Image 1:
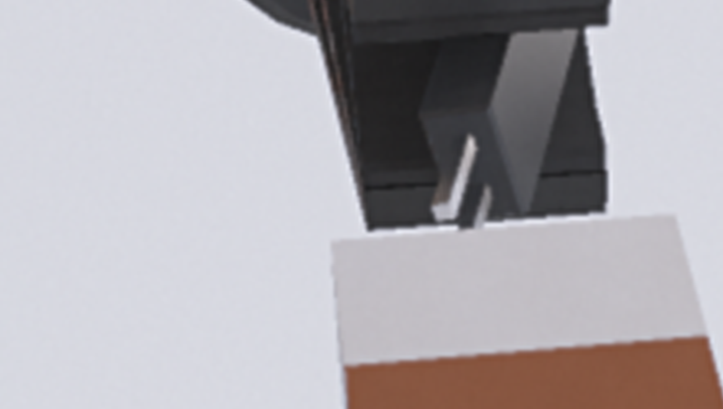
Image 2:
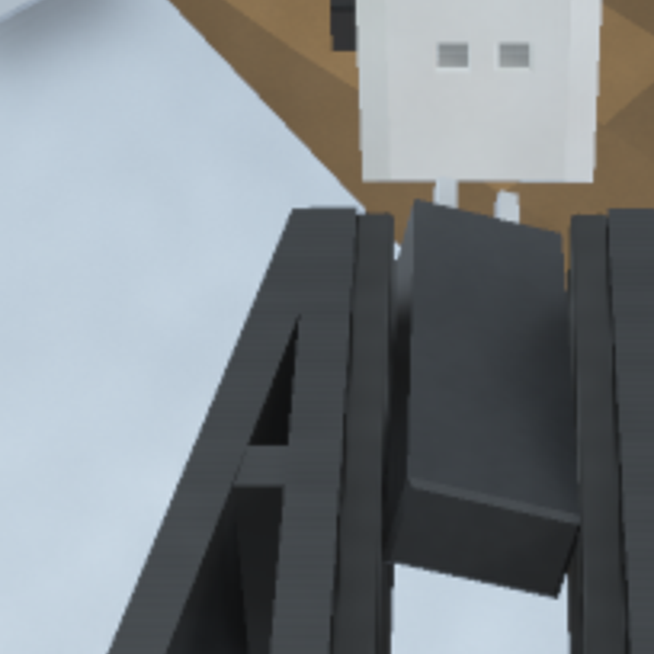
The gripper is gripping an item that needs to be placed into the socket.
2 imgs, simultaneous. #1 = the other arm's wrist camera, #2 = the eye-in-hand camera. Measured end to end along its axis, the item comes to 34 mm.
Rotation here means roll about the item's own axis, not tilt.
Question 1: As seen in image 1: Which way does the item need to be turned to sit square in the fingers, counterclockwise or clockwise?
Clockwise
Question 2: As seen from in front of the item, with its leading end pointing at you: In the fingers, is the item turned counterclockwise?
Yes
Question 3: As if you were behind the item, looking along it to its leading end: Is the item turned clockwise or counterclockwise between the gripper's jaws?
Clockwise
